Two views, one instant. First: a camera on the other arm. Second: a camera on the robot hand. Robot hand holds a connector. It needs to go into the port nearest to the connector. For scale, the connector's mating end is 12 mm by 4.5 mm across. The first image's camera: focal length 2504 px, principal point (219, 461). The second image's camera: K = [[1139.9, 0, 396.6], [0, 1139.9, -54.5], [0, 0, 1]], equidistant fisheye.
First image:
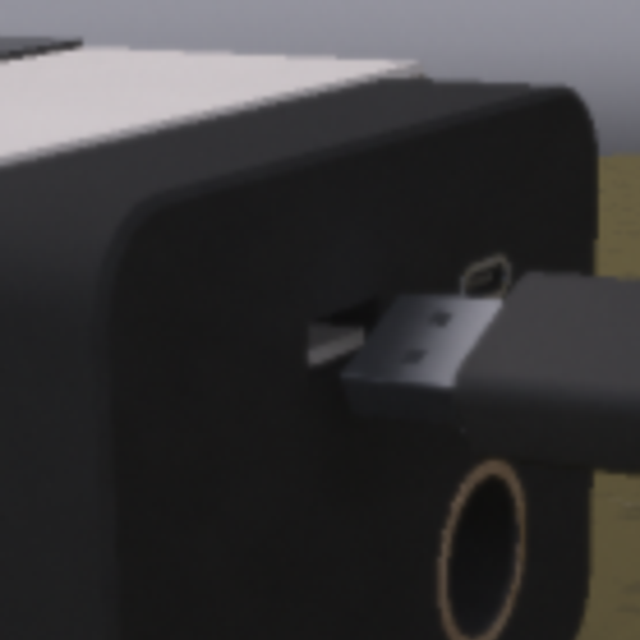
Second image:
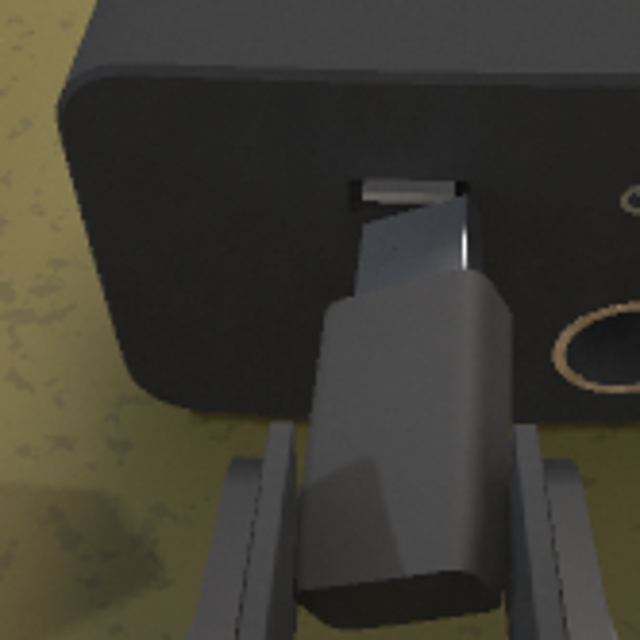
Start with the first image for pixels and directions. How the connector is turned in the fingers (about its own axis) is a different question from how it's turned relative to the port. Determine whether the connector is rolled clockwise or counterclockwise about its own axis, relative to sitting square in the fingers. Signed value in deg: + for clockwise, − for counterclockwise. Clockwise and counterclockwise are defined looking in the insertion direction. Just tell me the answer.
-26
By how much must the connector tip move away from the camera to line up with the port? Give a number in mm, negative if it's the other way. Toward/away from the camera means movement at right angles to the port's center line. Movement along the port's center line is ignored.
-1.9
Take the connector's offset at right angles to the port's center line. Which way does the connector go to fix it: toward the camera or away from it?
Toward the camera, 1.9 mm.
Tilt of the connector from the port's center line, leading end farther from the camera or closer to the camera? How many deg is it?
Farther, 2°
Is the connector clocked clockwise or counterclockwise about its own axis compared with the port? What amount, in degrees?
Counterclockwise, 26°
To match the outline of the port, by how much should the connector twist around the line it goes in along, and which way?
Clockwise, 26°.
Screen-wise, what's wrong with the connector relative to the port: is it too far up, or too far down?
It's too far down on the screen.
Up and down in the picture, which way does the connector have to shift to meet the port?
Up
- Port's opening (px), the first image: (345, 338)
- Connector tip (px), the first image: (375, 353)
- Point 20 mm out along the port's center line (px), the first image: (558, 361)
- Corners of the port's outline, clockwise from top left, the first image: (308, 322), (380, 295), (380, 353), (308, 383)
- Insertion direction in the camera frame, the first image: [-0.85, -0.12, 0.51]
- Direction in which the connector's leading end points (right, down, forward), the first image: [-0.83, -0.10, 0.55]
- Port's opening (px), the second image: (408, 197)
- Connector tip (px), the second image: (423, 222)
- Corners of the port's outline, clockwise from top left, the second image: (346, 178), (470, 181), (468, 215), (348, 212)
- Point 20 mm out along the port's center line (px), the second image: (402, 354)
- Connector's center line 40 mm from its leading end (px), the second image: (399, 571)
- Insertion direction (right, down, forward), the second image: [0.03, -0.56, 0.83]
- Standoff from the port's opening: 2.1 mm
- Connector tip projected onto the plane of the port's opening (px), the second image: (423, 207)
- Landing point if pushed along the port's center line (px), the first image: (354, 351)
